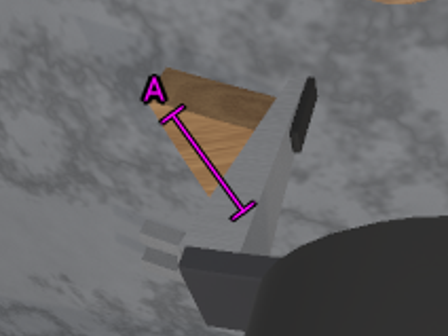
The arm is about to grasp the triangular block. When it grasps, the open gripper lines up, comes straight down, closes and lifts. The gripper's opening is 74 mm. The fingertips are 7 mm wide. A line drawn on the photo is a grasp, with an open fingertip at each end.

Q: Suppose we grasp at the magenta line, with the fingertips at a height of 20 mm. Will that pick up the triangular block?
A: No.
